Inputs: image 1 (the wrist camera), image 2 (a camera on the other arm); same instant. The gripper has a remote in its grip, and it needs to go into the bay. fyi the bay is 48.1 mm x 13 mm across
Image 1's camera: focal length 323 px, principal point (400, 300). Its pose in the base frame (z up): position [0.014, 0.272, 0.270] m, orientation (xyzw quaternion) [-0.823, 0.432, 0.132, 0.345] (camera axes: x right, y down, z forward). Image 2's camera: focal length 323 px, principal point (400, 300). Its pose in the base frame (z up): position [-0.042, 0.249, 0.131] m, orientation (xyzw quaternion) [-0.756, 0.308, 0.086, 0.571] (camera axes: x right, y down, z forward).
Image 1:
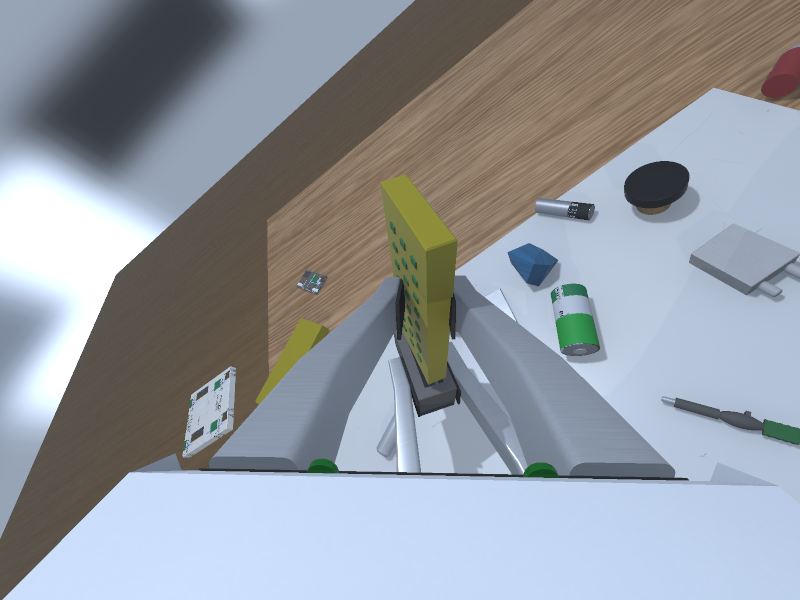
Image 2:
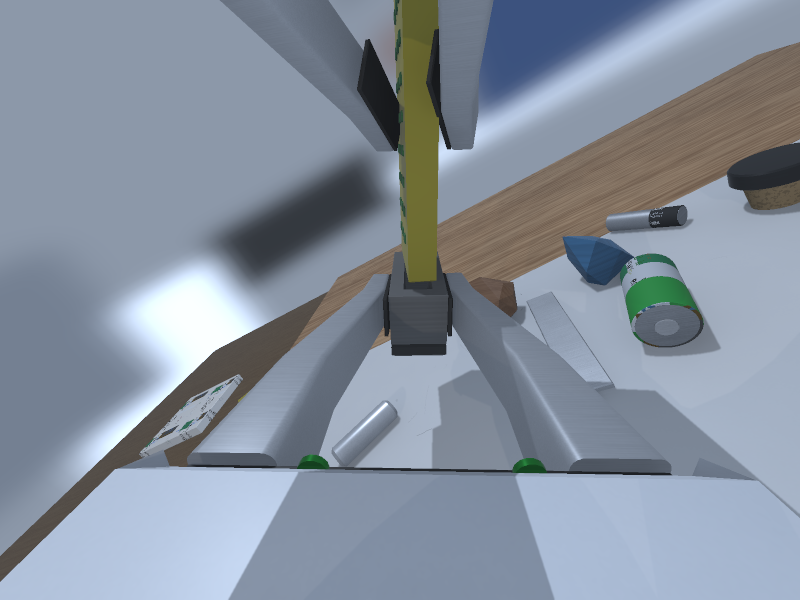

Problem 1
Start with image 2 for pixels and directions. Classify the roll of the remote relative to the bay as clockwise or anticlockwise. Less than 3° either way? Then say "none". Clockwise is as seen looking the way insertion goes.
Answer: anticlockwise

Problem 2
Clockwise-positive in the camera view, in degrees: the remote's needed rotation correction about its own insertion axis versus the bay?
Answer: 5°

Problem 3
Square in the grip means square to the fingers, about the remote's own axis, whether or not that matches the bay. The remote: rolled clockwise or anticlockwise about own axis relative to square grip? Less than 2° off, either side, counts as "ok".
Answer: anticlockwise

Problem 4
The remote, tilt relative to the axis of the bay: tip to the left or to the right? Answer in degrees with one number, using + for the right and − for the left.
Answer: 0
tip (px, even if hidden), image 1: (421, 351)
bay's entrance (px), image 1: (421, 353)
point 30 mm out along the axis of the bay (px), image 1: (420, 330)
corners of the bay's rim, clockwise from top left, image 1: (402, 328), (419, 323), (443, 381), (424, 388)
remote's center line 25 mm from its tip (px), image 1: (420, 331)
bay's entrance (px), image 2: (416, 269)
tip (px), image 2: (416, 263)
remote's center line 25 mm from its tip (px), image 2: (416, 214)
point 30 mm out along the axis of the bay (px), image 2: (416, 210)
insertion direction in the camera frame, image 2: [0.03, 0.89, 0.45]
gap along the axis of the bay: 3 mm
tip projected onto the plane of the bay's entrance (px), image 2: (416, 269)
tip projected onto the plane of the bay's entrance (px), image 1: (421, 353)

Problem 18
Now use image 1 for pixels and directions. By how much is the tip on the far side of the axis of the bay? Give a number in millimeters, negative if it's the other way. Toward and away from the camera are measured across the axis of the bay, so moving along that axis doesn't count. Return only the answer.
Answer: 0
